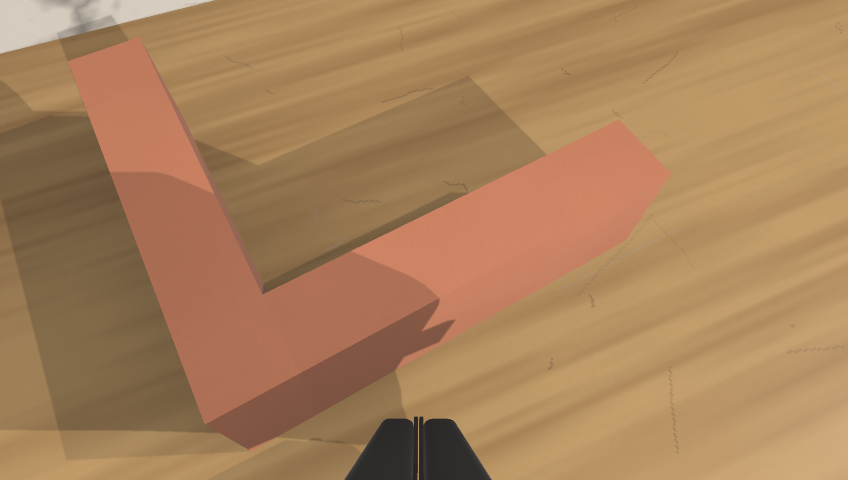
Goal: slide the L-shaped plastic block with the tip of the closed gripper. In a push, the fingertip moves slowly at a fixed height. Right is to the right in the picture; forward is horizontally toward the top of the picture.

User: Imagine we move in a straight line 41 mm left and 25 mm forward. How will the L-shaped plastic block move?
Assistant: It slides, and turns clockwise by about 25° (seen from above).
